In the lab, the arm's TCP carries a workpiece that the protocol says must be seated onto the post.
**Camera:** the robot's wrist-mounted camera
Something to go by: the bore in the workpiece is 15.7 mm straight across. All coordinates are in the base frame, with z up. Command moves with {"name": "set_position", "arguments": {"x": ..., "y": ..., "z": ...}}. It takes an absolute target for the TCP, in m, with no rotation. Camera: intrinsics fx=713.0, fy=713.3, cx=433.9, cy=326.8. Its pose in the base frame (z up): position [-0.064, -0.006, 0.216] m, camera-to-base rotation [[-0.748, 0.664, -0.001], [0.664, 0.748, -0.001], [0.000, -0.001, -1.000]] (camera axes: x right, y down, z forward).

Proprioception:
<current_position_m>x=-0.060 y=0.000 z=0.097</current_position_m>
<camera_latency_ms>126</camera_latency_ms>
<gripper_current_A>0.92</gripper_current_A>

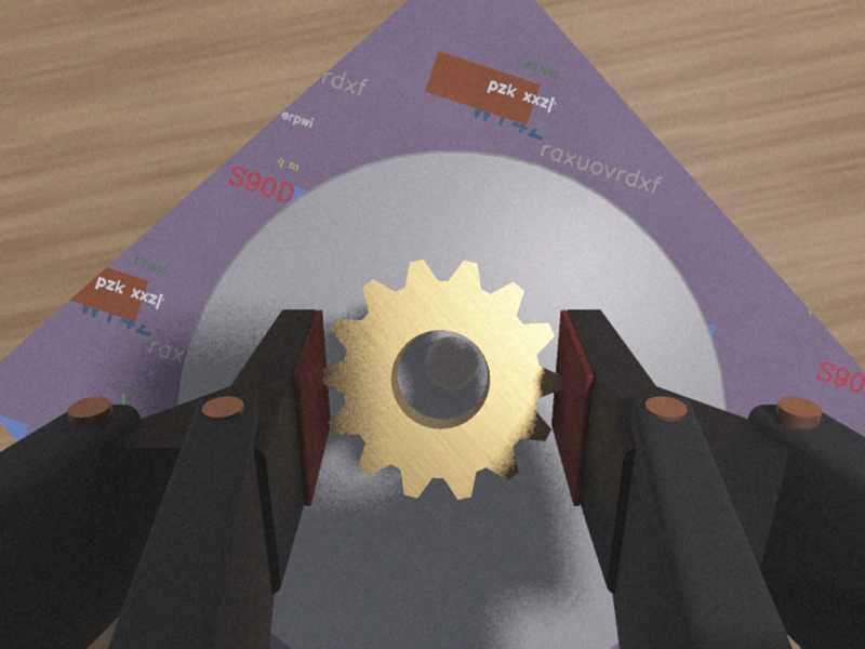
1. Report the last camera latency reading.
126 ms

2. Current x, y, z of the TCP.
x=-0.060 y=0.000 z=0.097

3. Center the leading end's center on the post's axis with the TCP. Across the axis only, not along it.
{"name": "set_position", "arguments": {"x": -0.062, "y": 0.002, "z": 0.097}}

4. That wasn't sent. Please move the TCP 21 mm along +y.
{"name": "set_position", "arguments": {"x": -0.060, "y": 0.021, "z": 0.097}}
